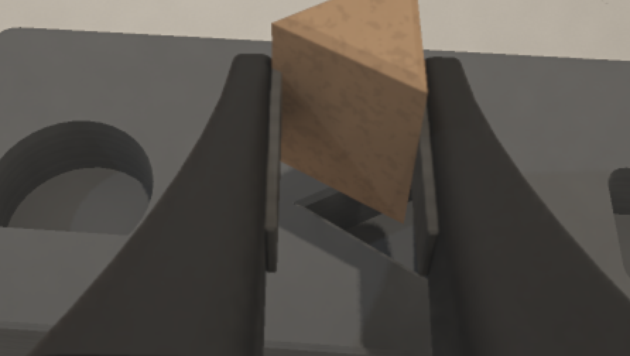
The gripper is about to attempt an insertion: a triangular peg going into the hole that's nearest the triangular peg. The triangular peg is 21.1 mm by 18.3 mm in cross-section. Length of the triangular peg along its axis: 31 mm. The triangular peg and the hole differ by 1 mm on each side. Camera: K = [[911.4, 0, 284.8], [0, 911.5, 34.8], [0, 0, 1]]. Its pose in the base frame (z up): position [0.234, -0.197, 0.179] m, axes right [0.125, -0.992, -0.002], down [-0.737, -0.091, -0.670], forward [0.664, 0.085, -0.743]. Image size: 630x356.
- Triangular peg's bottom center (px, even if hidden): (356,163)
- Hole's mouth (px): (389,209)
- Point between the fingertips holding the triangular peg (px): (345,76)
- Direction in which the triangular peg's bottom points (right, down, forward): [0.00, 0.67, 0.74]
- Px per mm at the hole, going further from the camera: 5.2
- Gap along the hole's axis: 20.1 mm
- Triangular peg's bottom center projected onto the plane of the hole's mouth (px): (350,233)
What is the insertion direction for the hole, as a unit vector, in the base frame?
[0.00, 0.00, -1.00]
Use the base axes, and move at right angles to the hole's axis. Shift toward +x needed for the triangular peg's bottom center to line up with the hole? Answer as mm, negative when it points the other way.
+5.3
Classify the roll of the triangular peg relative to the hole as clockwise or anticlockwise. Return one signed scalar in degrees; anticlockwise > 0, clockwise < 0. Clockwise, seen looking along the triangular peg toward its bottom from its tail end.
+2.9
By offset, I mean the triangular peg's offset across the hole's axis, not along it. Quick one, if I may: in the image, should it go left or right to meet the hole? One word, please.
right
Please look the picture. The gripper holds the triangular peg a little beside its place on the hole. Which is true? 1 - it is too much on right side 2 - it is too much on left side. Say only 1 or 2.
2
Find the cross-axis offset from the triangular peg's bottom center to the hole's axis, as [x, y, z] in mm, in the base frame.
[5.3, -6.2, 0.0]
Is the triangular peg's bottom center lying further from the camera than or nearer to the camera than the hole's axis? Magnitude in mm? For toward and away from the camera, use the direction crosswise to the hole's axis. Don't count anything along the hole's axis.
Nearer, 5.6 mm
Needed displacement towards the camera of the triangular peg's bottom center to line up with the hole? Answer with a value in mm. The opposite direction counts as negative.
-5.6
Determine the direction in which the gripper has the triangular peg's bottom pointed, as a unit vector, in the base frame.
[0.00, 0.00, -1.00]
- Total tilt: 0.0°
